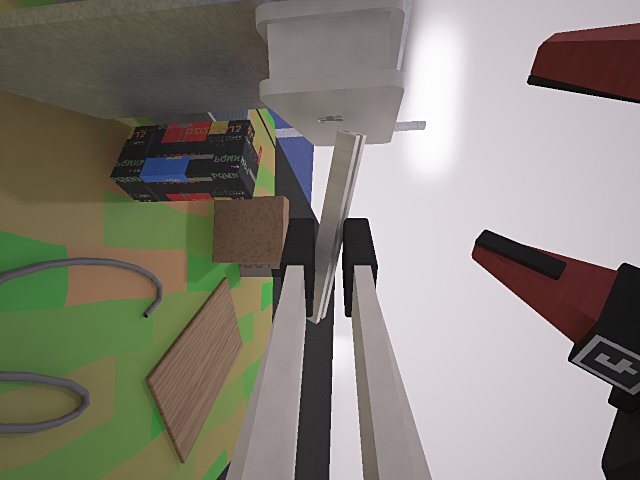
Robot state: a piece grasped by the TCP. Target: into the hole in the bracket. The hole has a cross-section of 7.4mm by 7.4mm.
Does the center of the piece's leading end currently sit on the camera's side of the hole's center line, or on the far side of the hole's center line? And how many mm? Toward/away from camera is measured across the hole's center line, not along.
camera's side, 1.7 mm
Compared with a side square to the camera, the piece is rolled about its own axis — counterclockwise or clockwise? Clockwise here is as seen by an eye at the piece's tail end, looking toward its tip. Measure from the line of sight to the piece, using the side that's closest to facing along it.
counterclockwise
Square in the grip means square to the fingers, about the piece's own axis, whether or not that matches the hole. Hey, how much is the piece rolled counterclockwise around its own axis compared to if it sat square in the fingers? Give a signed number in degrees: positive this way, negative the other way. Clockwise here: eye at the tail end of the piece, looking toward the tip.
33
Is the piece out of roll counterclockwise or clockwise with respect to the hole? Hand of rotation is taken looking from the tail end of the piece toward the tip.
counterclockwise
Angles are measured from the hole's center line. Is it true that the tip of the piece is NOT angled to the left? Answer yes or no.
yes
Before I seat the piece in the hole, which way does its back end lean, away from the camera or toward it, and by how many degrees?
Away from the camera, by 18 degrees.
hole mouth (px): (329, 119)
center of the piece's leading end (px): (352, 133)
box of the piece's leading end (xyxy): [337, 130, 366, 135]
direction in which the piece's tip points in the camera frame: [0.18, -0.87, -0.45]
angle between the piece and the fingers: 84 deg
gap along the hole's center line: 5.0 mm
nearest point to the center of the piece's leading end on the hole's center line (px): (330, 134)
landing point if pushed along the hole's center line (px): (351, 117)
